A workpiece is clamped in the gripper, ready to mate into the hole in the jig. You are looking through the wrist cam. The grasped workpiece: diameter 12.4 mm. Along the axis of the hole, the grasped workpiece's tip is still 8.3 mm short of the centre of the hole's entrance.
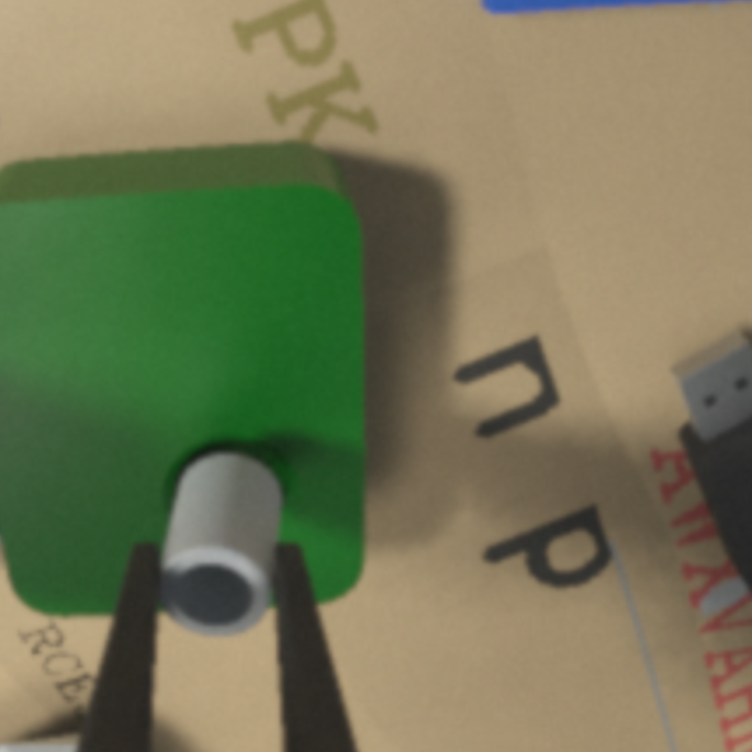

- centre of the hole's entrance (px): (231, 494)
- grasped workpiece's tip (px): (230, 498)
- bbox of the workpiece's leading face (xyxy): [179, 454, 280, 539]
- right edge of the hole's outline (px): (288, 493)
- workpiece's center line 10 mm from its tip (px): (221, 546)
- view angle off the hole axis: 32.8°
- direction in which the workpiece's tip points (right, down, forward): [0.10, -0.43, 0.89]
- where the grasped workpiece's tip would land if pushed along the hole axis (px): (229, 462)
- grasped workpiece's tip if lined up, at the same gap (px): (232, 531)
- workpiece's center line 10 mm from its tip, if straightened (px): (230, 545)
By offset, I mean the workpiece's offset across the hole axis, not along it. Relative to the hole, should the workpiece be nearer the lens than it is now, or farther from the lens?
Farther
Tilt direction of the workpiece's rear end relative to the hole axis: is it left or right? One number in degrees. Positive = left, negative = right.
+6.0
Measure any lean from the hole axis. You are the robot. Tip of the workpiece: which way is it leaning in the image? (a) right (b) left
a
